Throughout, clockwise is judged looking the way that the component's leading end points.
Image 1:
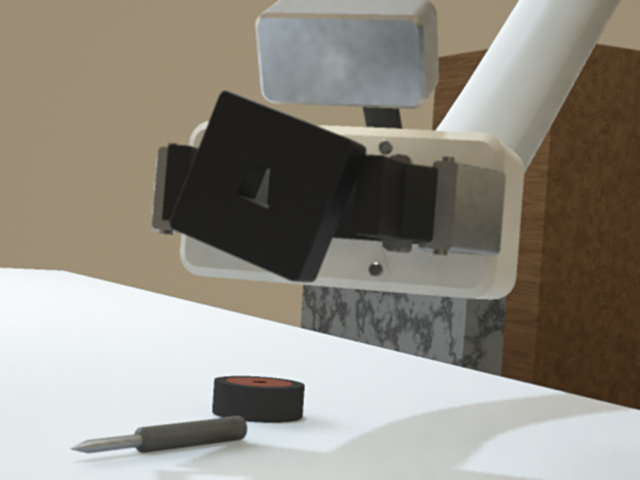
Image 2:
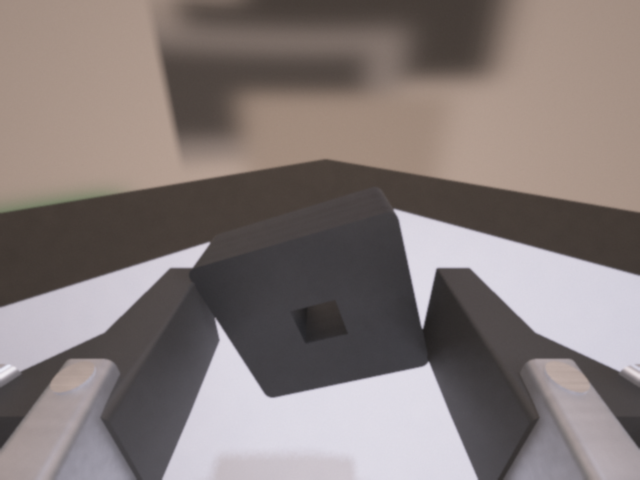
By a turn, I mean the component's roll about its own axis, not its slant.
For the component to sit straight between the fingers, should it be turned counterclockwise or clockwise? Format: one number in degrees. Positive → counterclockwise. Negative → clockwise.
-18
